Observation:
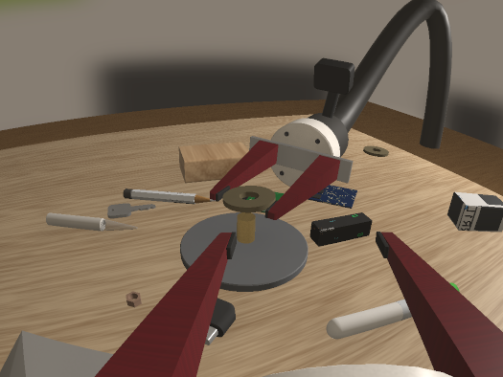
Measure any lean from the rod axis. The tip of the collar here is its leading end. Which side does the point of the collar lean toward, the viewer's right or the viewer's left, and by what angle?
The viewer's right, 3°

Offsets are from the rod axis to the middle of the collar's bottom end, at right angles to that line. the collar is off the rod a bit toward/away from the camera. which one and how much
away, 3.4 mm

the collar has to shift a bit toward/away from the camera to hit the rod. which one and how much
toward, 3.4 mm

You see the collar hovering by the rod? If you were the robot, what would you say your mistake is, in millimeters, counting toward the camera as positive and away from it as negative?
-3.4 mm

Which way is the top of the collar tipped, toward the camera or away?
away

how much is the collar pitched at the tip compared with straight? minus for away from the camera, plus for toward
+2°

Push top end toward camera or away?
toward

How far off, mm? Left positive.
-2.1 mm

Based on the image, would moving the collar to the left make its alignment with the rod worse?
No

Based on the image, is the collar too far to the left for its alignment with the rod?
No
